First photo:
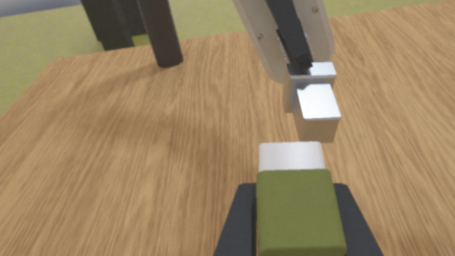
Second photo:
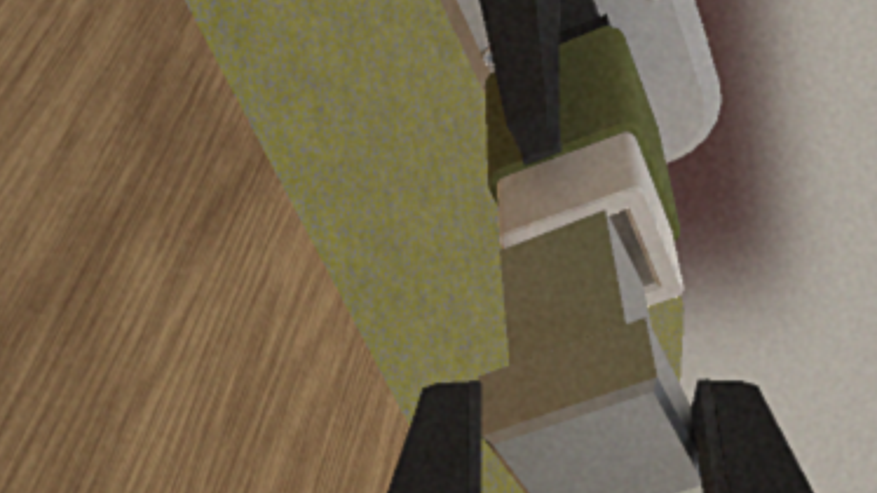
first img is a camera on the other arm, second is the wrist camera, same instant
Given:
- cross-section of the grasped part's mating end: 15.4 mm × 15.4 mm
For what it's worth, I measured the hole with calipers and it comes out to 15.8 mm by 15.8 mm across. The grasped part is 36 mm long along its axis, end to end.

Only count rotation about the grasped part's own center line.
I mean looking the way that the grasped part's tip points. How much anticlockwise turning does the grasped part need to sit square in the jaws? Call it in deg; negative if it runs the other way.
-25
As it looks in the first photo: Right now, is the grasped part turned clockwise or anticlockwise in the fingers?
Clockwise
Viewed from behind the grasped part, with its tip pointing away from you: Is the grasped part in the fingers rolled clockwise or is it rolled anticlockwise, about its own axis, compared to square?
Anticlockwise
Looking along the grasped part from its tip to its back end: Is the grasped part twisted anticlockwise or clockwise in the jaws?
Clockwise
